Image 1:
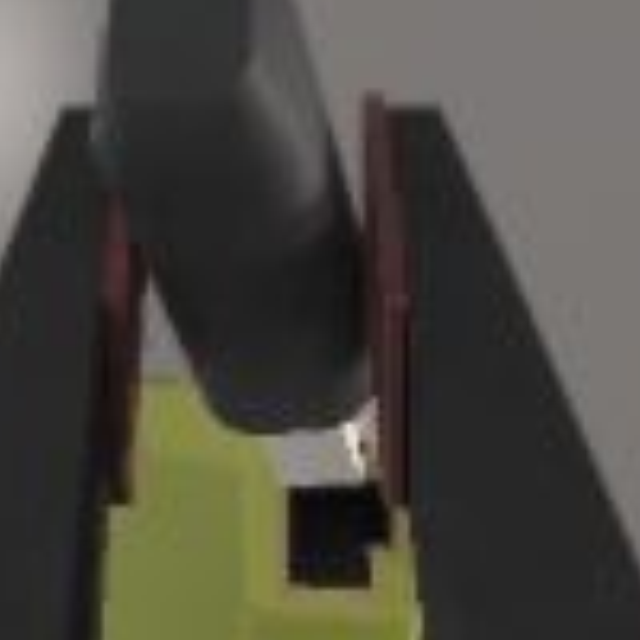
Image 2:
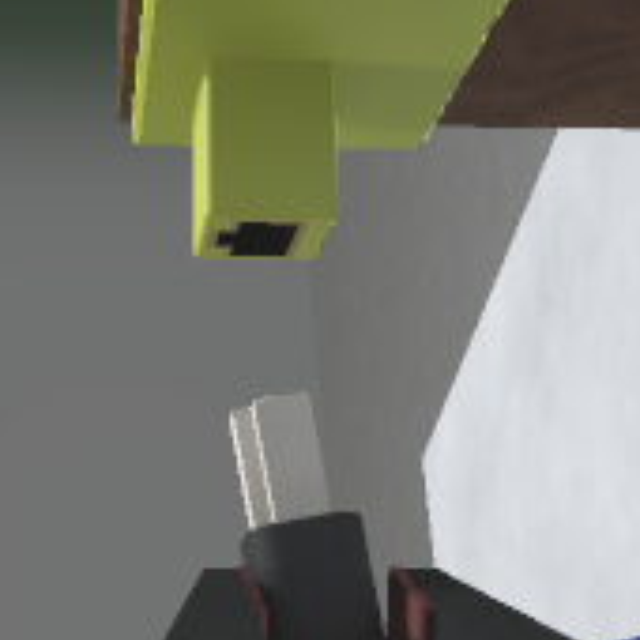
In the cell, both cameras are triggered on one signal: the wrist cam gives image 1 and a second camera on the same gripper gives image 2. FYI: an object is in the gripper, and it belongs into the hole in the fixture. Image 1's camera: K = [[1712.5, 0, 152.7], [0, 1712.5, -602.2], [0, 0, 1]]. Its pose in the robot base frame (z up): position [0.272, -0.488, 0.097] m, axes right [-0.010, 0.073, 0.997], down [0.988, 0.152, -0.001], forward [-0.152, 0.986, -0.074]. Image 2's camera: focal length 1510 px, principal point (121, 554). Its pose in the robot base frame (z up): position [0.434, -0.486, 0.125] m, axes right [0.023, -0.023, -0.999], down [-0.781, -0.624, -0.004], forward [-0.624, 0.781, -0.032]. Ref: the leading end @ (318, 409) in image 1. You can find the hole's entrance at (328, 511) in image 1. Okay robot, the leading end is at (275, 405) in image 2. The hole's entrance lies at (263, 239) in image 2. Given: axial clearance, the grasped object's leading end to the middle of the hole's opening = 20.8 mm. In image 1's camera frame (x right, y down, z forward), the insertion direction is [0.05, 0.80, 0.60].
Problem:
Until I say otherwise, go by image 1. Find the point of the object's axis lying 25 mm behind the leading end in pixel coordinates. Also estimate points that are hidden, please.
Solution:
(265, 261)
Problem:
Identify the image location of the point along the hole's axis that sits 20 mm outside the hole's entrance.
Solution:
(332, 413)
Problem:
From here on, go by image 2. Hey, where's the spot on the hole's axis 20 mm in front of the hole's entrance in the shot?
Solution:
(265, 399)
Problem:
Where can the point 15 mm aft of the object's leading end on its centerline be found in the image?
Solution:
(298, 526)
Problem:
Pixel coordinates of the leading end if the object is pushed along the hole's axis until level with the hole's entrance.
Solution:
(273, 239)
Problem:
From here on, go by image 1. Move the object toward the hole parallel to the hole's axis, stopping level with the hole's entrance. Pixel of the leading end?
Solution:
(315, 511)
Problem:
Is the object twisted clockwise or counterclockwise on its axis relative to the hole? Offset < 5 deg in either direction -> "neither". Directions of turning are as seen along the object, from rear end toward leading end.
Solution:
neither
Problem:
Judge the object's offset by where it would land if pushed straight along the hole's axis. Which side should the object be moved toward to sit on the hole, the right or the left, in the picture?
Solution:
right
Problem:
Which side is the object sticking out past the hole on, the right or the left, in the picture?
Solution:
left
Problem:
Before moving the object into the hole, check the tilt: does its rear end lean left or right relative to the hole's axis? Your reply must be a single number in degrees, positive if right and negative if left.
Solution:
-10
